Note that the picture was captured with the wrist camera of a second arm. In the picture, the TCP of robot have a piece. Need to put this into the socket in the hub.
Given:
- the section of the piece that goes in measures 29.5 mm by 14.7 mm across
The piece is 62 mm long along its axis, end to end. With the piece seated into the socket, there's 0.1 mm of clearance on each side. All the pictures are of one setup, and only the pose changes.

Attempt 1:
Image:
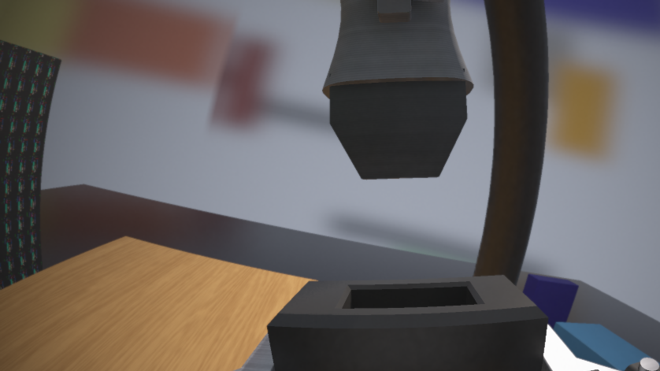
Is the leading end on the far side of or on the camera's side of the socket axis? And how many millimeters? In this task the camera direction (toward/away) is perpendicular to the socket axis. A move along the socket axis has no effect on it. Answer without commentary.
3.8 mm to the far side
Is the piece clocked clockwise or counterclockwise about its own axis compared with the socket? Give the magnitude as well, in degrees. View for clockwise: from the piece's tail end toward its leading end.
1 degree clockwise
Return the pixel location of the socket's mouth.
(409, 294)
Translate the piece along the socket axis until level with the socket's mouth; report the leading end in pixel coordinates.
(404, 289)

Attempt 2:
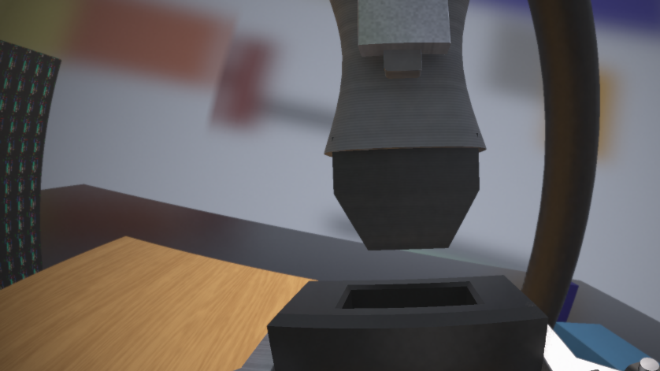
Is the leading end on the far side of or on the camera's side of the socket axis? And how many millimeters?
0.0 mm
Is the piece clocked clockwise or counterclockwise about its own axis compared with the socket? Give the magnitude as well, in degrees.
0 degrees
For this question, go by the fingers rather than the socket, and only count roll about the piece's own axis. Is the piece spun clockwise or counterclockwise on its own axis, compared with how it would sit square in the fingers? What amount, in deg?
0 degrees
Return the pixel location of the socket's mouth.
(409, 294)
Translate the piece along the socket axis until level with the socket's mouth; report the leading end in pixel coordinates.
(409, 294)

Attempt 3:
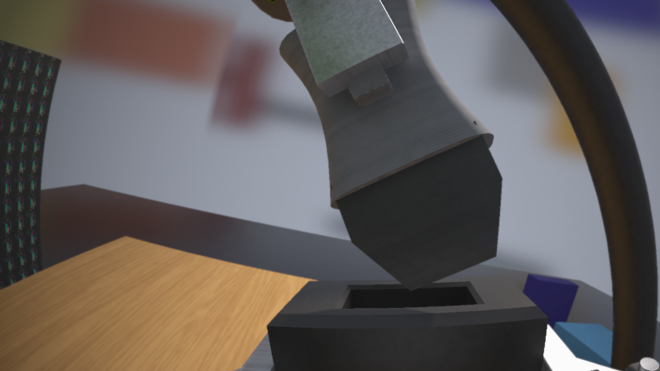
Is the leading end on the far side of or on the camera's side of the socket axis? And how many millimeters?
10.1 mm to the camera's side
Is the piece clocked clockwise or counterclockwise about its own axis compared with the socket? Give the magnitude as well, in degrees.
9 degrees clockwise
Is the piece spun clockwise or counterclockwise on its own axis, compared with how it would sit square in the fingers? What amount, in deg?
0 degrees
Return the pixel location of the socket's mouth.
(409, 294)
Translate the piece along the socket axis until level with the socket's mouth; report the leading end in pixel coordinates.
(453, 309)

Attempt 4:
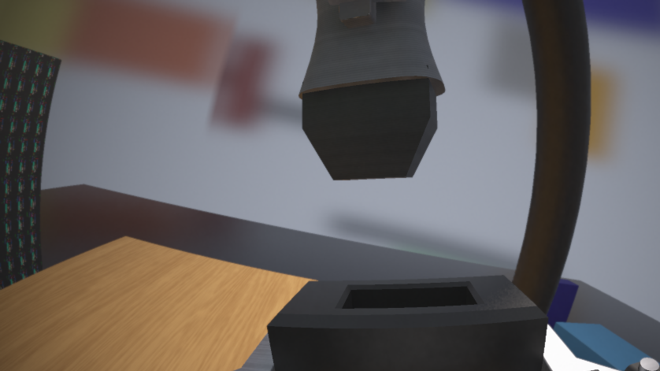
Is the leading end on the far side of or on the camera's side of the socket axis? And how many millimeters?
5.2 mm to the far side
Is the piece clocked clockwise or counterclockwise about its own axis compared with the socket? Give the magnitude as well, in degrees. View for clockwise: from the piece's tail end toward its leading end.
12 degrees clockwise
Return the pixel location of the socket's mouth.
(409, 294)
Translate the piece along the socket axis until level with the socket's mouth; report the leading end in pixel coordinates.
(378, 288)

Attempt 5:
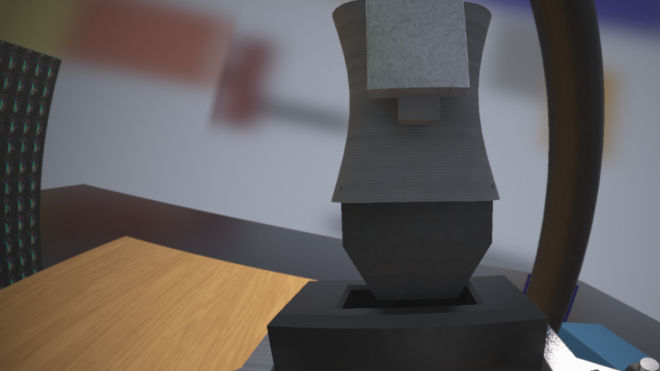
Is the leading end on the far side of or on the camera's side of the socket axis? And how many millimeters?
2.6 mm to the camera's side
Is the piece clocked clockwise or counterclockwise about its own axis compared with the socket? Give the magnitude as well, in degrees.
2 degrees counterclockwise
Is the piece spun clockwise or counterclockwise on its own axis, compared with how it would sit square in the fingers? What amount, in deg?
2 degrees counterclockwise
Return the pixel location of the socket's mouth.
(409, 294)
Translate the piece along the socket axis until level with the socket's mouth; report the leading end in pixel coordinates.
(416, 298)

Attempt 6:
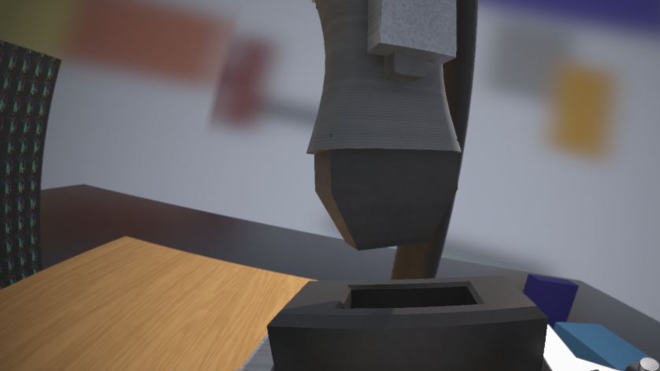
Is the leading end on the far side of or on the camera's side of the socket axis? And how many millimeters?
2.5 mm to the far side
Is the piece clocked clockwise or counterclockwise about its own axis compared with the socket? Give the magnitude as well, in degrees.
27 degrees counterclockwise
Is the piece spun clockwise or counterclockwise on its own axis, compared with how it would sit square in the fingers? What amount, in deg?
0 degrees
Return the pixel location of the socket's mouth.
(409, 294)
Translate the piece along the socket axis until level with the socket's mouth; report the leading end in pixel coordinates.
(389, 291)

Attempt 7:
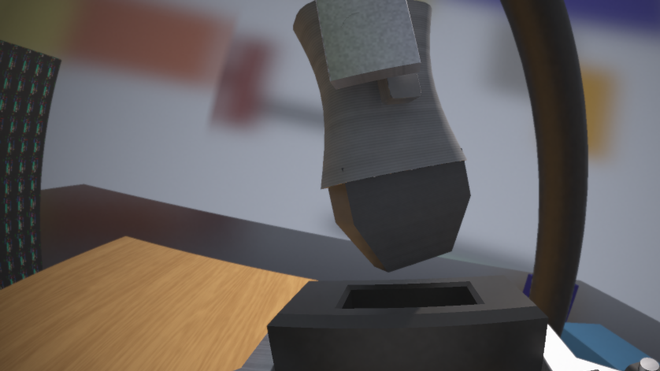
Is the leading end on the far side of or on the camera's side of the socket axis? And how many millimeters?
4.7 mm to the far side
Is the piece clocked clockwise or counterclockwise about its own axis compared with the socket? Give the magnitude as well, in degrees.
27 degrees counterclockwise
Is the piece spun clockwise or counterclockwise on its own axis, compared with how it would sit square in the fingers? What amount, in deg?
27 degrees counterclockwise
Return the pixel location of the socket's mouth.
(409, 294)
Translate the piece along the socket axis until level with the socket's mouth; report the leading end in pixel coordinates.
(413, 288)

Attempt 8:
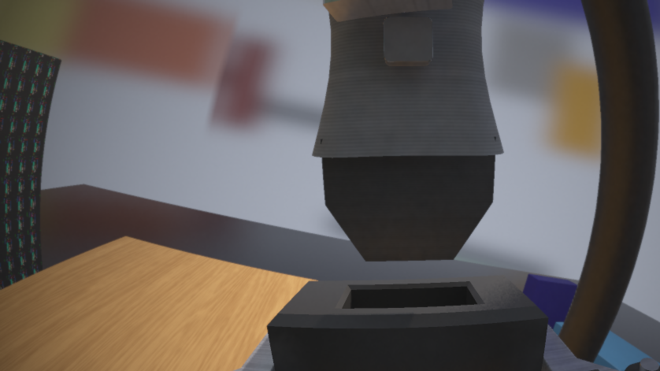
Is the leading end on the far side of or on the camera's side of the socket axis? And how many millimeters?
6.5 mm to the camera's side
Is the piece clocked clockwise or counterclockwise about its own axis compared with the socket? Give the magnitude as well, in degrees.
0 degrees
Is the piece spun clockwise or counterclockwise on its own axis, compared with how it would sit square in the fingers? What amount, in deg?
11 degrees counterclockwise
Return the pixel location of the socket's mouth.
(409, 294)
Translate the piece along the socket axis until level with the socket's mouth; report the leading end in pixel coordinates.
(410, 304)
